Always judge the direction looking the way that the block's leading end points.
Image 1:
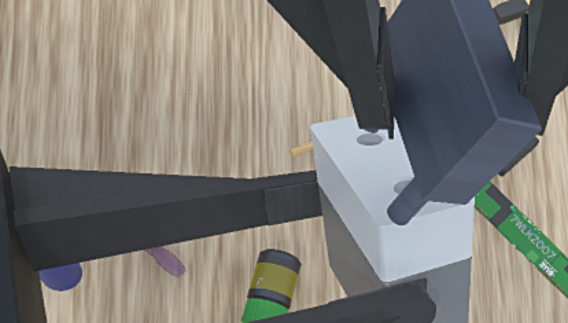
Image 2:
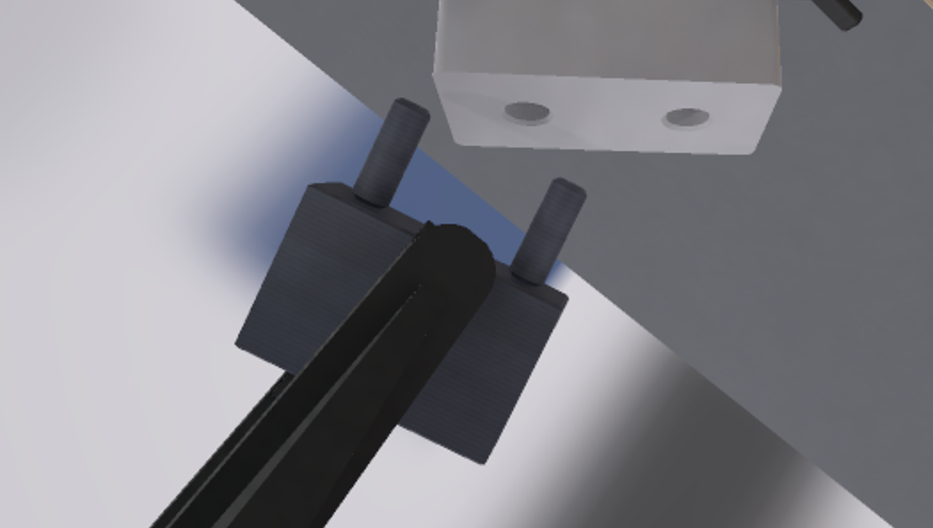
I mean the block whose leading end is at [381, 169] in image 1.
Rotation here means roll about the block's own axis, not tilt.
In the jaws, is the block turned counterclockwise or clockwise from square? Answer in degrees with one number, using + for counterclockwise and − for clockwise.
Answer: 21.7
